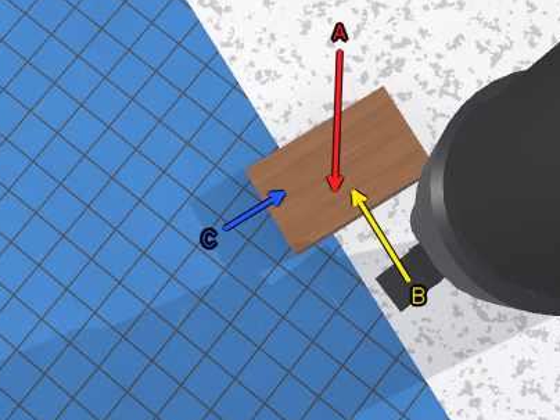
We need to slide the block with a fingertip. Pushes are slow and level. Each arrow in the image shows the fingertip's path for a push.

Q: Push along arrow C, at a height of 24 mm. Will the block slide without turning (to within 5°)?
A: Yes
